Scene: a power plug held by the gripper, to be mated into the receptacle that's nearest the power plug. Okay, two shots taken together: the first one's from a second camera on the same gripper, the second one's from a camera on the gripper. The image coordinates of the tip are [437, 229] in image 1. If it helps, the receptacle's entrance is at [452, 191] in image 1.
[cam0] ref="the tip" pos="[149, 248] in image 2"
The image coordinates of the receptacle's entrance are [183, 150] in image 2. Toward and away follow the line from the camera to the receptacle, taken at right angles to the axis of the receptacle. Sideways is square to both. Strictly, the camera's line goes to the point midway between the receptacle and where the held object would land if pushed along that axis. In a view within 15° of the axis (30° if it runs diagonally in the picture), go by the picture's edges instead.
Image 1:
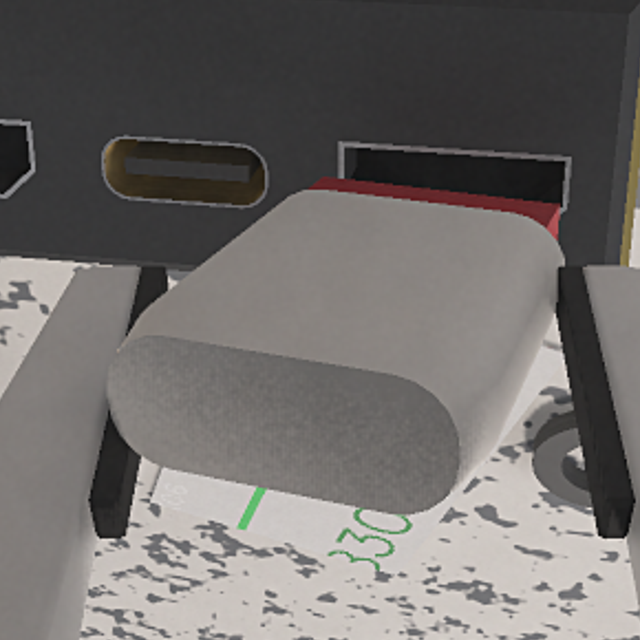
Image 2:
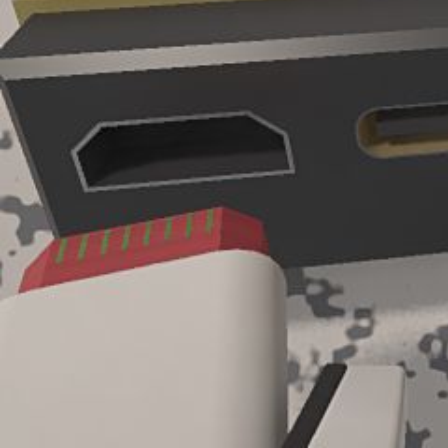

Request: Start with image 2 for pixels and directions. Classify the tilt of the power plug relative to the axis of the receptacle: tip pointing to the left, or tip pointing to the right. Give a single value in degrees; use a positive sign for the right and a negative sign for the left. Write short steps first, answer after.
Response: Tip at [149, 248]
20 mm back along its center line: [124, 406]
If it were straight, that would be at [82, 403]
The difference has a component of 40.4 px to the right
At about 11.89 px/mm, that's 40.4 / 11.89 = 3.4 mm
Its back end leans asin(3.4 / 20) = 10° that way, so its tip points to the left
=> -10
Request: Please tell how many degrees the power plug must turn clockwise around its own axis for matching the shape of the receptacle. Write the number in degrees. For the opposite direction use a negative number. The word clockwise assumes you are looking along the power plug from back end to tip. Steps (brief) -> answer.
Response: Across its tip, its midline runs from [28, 273] to [263, 225]
Matched to the receptacle, that would run from [27, 273] to [263, 226]
So it's rolled about 0°
=> 0
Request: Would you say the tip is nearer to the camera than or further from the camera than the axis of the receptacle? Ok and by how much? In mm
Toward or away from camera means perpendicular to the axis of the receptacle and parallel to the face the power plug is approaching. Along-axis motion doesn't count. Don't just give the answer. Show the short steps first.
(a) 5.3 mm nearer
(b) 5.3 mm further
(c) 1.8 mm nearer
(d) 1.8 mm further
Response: Image 2: tip at [149, 248], receptacle at [183, 150]
Image 1: tip at [437, 229], receptacle at [452, 191]
Let g be the gap along the axis, d the offset away from image 2's camera, and s the offset to the right in image 2
s ≈ 1.0 mm
In image 2 it looks 10.9 mm out along the axis: 0.62 g + 0.79 d - 0.01 s = 10.9
In image 1 it looks 4.0 mm out along the axis: 0.38 g - 0.88 d - 0.28 s = 4.0
Solving: g = 15.3 mm, d = 1.8 mm
=> d
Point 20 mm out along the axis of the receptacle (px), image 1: [431, 267]
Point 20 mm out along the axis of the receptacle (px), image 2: [131, 264]
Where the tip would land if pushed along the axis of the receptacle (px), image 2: [186, 163]
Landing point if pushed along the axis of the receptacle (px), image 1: [452, 174]
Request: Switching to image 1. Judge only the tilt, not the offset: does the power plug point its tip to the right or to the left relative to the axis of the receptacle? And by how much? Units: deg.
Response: Right, 10 degrees
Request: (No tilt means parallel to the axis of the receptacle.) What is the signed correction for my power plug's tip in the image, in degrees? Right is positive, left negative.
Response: -10°
